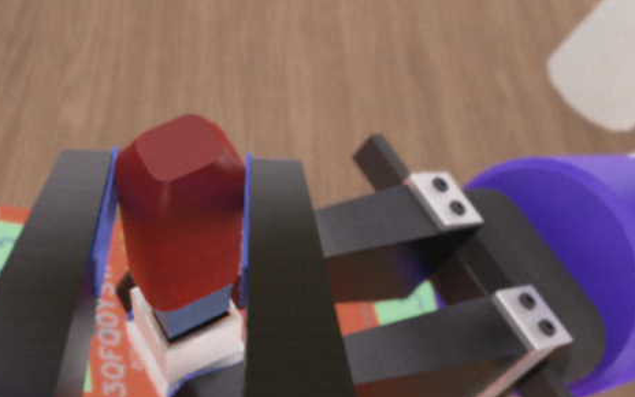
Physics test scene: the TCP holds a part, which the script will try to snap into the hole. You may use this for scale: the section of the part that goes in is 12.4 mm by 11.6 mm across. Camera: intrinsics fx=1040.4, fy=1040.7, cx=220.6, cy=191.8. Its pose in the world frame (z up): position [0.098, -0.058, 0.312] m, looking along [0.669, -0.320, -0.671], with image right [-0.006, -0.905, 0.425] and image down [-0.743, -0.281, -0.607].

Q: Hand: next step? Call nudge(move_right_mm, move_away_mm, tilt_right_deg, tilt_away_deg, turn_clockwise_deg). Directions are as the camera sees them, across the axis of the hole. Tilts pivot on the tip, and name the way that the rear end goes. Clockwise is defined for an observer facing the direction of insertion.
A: nudge(0.1, 0.0, 0, 0, 0)
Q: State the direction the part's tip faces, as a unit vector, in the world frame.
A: [0.19, -0.41, -0.89]
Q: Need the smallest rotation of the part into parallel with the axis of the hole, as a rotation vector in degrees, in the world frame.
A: [0, 0, 0]
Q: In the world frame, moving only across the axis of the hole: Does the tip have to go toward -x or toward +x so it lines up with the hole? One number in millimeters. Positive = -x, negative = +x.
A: 0.0
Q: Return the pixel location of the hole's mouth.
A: (185, 303)
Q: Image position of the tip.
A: (185, 298)
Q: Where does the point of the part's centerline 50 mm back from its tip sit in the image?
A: (179, 149)
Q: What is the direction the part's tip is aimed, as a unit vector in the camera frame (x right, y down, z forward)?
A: [-0.01, 0.52, 0.86]
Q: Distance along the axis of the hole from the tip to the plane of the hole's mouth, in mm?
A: 2.2 mm
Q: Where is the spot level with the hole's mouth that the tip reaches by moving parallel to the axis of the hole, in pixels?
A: (185, 303)
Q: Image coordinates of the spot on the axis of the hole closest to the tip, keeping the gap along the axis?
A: (185, 298)
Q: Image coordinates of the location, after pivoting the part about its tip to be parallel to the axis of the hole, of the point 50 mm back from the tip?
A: (179, 149)
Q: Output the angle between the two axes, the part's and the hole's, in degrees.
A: 0°
